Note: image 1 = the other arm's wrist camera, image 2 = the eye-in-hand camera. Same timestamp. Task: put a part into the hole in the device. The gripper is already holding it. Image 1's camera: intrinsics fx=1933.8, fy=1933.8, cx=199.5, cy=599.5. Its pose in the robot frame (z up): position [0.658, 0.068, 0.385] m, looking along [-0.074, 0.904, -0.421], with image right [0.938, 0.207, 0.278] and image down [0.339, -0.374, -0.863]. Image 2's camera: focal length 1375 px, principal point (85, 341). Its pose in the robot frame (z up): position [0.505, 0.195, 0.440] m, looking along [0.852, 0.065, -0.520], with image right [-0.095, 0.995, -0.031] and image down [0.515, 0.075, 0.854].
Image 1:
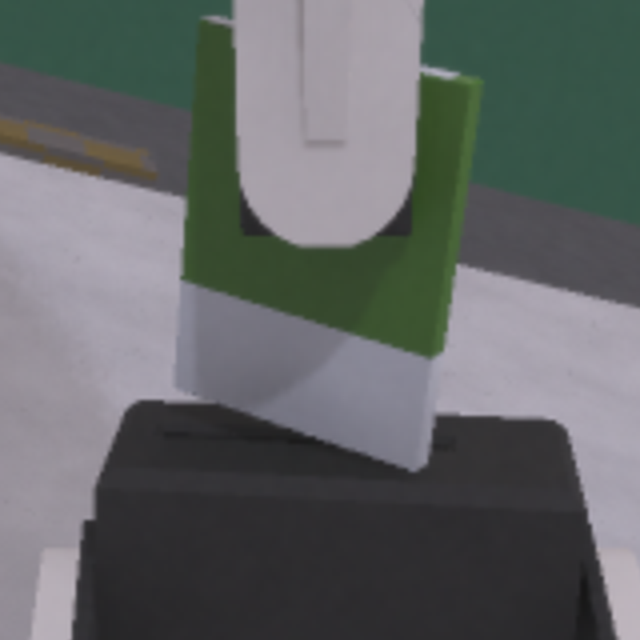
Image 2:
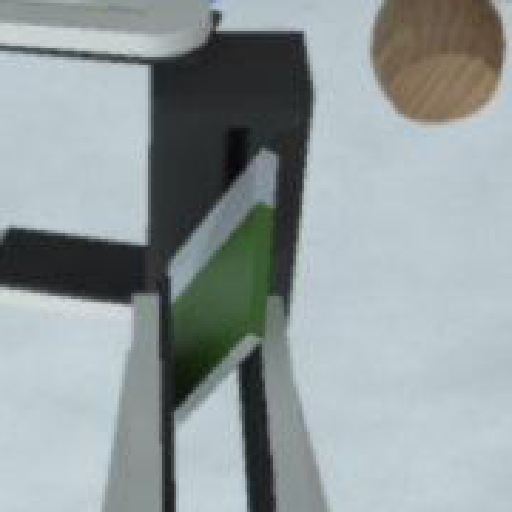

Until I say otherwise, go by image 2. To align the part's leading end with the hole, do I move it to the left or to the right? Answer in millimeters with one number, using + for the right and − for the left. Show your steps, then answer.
Leading end at (221, 210), hole at (234, 207)
Gap along the axis ≈ 1.5 mm
Pushed straight in, it lands at (220, 203)
Its miss has a component of 13.4 px to the left
Scale that way ≈ 7.6 px/mm
Offset = 13.4 / 7.6 = 1.8 mm
Final answer: 1.8

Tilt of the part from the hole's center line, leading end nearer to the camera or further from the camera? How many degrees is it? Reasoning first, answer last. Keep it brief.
If it were straight, the part would be seen about 38° from end-on
It's seen about 41° from end-on
Its back end leans 41 - 38 = 3° further from the camera, so its leading end points nearer to the camera
Final answer: Nearer, 3°

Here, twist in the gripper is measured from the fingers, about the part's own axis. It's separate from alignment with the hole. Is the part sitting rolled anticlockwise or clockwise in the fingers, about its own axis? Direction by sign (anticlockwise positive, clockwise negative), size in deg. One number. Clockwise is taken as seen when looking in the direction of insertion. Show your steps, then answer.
Across its leading end, its midline runs from (214, 207) to (228, 214)
Square in the fingers, that would run from (213, 210) to (229, 211)
So it's rolled about 28° clockwise
Final answer: -28

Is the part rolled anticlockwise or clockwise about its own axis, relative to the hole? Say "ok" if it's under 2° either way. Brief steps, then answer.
Across its leading end, its midline runs from (214, 207) to (228, 214)
Matched to the hole, that would run from (213, 210) to (229, 211)
So it's rolled about 28° clockwise
Final answer: Clockwise

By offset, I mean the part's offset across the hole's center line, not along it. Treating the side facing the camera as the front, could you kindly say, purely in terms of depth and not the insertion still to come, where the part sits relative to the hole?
In front of it

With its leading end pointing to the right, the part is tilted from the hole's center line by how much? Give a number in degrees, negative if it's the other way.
7
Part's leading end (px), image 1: (296, 426)
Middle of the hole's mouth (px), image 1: (304, 436)
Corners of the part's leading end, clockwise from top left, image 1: (173, 389), (186, 382), (427, 465), (415, 474)
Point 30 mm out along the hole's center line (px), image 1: (320, 79)
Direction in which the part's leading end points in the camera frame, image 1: [-0.07, 0.86, 0.51]
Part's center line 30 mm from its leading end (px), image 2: (202, 380)
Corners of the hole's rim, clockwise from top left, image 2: (229, 130), (250, 130), (238, 277), (219, 277)
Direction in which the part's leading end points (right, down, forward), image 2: [0.14, -0.73, 0.67]
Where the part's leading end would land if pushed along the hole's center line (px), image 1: (296, 442)
